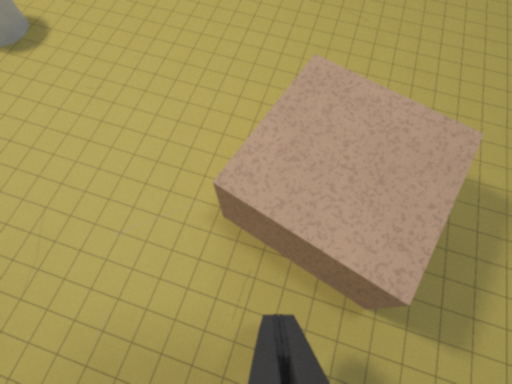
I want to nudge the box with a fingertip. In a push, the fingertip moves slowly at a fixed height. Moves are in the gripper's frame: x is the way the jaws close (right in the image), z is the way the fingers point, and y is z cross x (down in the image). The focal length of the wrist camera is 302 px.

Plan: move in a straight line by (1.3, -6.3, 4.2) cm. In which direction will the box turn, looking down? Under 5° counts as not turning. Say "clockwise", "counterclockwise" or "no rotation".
clockwise

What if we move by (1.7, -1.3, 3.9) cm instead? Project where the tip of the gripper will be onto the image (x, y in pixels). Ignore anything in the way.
(304, 261)
